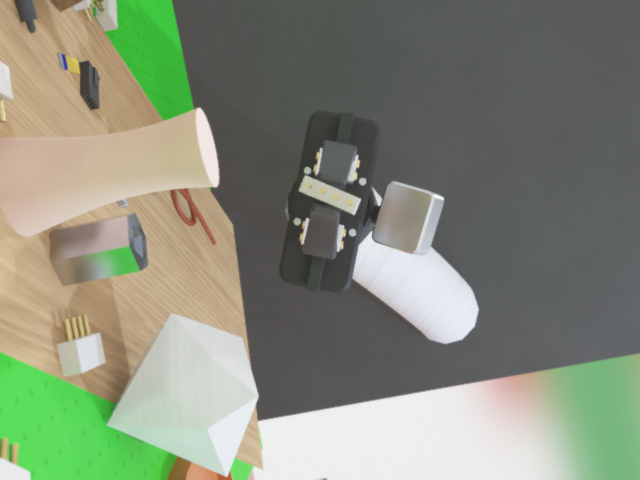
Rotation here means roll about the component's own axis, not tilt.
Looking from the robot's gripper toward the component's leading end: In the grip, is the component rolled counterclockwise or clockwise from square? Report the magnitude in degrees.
12° counterclockwise
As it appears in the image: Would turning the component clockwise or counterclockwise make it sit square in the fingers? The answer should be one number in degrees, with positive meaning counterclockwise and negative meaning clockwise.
+12
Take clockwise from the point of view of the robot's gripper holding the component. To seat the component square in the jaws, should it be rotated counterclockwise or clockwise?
clockwise
